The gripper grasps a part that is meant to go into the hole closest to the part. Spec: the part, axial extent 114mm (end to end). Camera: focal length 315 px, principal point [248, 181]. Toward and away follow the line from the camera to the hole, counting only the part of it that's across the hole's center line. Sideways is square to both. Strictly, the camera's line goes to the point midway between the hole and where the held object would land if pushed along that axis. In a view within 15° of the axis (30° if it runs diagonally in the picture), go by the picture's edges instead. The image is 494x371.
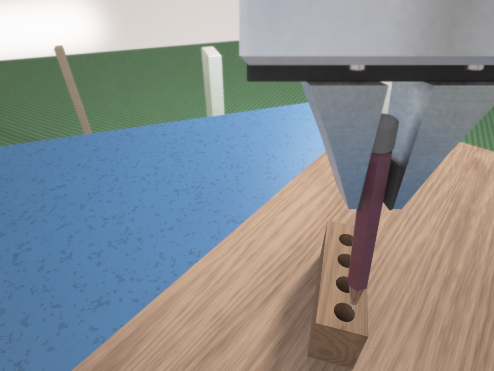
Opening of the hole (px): [344, 312]
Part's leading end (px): [353, 308]
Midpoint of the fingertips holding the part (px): [367, 199]
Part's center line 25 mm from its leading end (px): [357, 281]
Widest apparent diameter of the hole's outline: 23 px
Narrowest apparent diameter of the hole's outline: 17 px
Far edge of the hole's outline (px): [347, 303]
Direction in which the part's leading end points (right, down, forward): [0.11, 0.80, 0.59]
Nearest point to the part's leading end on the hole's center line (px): [346, 306]
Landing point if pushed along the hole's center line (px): [350, 314]
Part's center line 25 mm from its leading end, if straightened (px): [363, 281]

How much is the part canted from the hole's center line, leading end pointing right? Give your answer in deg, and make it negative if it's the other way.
6

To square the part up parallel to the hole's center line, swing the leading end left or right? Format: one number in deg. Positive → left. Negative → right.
6
